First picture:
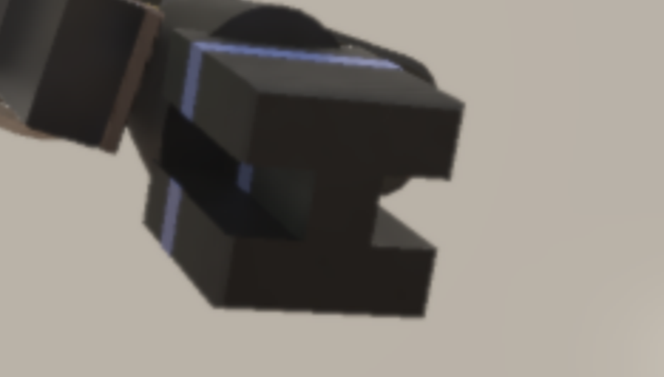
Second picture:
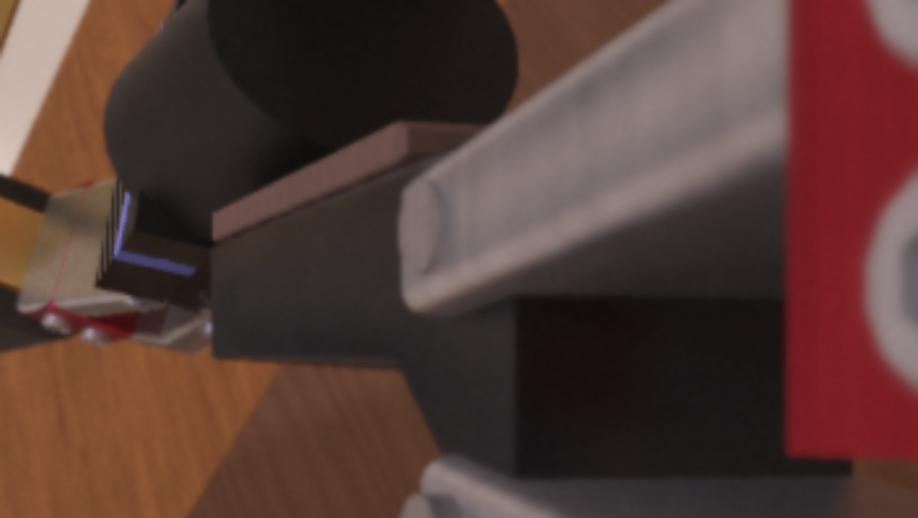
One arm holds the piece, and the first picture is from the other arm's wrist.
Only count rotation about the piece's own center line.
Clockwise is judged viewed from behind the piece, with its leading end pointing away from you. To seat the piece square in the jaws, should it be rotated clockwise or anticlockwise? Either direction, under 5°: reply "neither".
anticlockwise
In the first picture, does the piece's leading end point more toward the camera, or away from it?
toward
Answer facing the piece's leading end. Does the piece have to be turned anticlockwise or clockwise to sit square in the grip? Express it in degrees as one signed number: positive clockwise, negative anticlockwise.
12
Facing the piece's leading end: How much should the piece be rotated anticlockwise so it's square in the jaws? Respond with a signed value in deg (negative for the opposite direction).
-12
